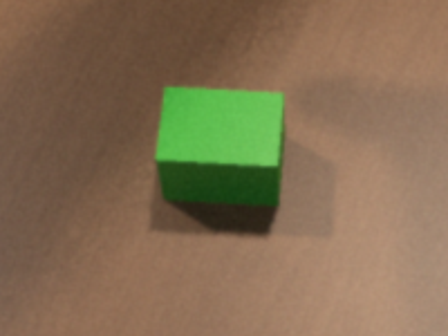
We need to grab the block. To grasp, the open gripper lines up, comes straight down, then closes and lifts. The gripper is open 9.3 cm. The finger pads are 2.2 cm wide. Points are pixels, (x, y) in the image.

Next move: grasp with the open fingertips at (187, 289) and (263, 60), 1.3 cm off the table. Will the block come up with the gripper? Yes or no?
Yes
